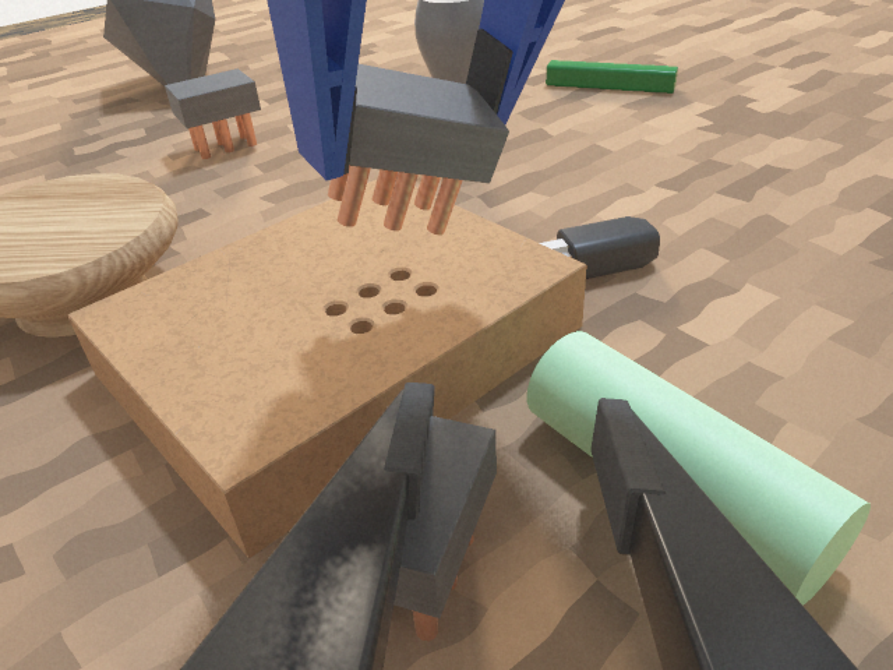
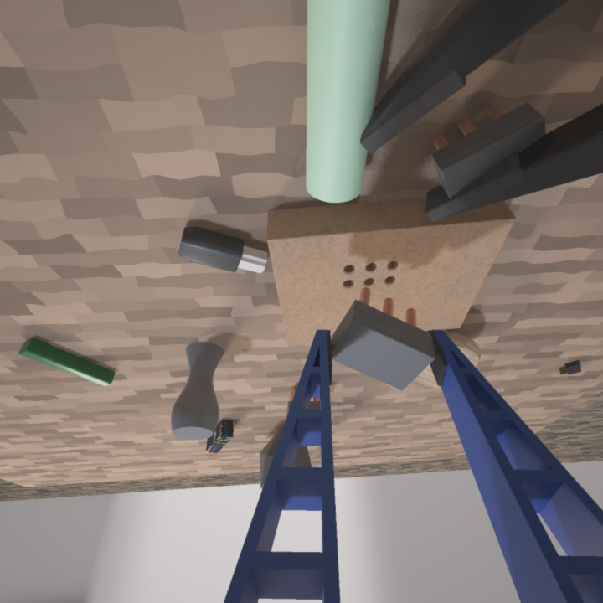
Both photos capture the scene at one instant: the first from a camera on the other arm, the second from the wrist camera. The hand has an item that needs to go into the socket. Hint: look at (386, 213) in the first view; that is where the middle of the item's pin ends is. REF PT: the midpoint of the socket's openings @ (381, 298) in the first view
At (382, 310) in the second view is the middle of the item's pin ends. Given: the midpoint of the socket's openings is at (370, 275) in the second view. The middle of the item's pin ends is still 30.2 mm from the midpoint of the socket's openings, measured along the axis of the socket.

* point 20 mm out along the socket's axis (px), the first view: (372, 238)
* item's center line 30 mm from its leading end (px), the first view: (418, 103)
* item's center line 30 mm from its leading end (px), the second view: (378, 354)
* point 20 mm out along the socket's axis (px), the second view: (377, 303)
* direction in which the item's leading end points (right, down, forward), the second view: [0.22, -0.60, 0.77]
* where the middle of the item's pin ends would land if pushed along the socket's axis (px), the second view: (371, 266)
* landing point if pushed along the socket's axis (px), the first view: (398, 307)

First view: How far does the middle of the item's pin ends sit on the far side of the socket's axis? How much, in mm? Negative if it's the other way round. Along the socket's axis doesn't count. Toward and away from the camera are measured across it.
-6

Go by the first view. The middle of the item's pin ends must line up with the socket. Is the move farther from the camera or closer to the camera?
farther

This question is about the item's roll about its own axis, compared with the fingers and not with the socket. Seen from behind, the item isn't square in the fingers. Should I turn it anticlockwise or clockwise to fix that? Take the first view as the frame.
anticlockwise

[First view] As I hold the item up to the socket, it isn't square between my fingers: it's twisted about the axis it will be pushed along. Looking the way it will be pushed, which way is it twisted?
Clockwise

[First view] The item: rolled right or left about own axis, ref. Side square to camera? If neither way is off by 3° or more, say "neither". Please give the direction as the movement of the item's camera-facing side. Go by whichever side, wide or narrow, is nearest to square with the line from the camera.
right

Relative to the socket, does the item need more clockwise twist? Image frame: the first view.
No.

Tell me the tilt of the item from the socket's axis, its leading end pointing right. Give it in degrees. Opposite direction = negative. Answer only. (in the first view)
-21
